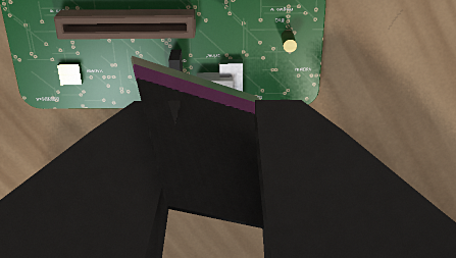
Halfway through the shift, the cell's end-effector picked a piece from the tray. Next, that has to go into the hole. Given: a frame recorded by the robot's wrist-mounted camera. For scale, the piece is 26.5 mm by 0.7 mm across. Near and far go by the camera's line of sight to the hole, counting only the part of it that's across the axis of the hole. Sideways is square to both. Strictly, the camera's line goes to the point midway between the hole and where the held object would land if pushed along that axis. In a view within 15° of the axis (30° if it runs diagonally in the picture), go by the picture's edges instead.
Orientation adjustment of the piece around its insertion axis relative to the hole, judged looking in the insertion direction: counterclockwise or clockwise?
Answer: counterclockwise
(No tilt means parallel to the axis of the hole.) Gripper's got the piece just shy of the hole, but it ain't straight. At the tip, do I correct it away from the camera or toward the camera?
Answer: Toward
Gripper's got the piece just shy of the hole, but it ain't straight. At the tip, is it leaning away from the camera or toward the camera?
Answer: Away
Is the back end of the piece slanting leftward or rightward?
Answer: It slants rightward.
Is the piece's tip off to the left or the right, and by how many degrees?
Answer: The left, 13°
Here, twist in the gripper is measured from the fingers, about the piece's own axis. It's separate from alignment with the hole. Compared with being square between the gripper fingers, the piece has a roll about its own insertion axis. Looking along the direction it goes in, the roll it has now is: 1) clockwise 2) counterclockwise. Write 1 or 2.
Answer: 1
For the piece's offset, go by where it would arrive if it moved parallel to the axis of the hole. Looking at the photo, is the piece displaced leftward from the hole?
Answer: No
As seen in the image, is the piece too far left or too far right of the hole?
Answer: Too far right
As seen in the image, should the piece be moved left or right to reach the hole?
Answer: Left
